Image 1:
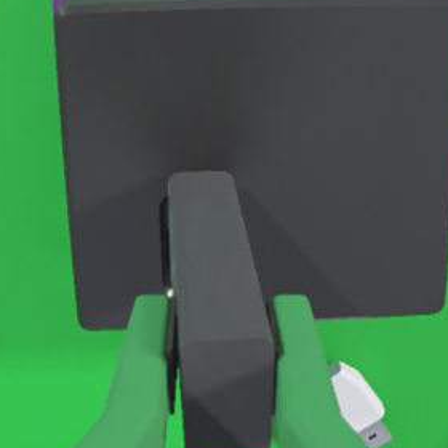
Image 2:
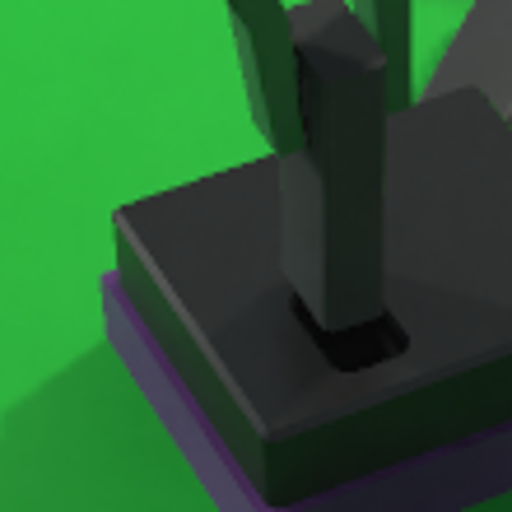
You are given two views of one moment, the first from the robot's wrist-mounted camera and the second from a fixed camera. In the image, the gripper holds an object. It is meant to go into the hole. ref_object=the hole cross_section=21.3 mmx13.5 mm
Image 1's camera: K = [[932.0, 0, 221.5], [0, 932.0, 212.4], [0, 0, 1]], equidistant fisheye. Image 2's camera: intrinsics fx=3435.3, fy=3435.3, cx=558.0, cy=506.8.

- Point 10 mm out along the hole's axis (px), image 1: (202, 269)
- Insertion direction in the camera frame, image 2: [-0.02, 0.67, 0.74]
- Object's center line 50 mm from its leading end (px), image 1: (223, 368)
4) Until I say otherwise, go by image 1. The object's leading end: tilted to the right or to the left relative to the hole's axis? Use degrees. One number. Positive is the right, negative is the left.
-1
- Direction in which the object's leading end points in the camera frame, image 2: [-0.05, 0.66, 0.75]
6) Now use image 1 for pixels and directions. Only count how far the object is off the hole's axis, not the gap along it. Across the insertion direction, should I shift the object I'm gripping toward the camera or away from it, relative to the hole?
I should shift it away from the camera.
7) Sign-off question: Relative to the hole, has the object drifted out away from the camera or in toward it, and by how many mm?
In toward the camera, 6.7 mm
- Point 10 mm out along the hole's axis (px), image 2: (347, 282)
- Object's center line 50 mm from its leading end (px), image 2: (331, 74)
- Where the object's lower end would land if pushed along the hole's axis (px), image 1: (200, 214)
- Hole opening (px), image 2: (349, 322)
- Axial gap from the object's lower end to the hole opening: 2.7 mm
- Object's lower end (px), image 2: (332, 287)
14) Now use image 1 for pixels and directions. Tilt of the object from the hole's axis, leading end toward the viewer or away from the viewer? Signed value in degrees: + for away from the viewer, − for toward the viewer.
-1
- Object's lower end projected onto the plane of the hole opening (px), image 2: (333, 299)
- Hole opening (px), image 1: (200, 246)
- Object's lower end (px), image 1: (201, 220)
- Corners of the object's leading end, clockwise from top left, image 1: (167, 172), (233, 170), (232, 266), (170, 268)
